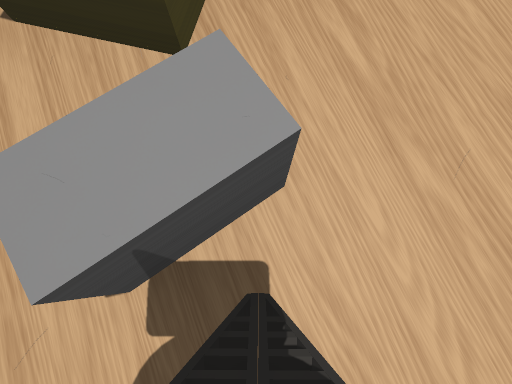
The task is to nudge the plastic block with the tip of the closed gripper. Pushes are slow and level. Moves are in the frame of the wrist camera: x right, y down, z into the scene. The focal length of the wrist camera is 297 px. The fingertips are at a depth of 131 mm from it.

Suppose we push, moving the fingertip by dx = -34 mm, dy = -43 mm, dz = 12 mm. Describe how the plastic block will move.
It slides along with almost no turn.

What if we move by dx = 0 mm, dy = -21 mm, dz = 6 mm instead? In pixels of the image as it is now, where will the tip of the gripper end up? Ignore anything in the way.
(258, 251)
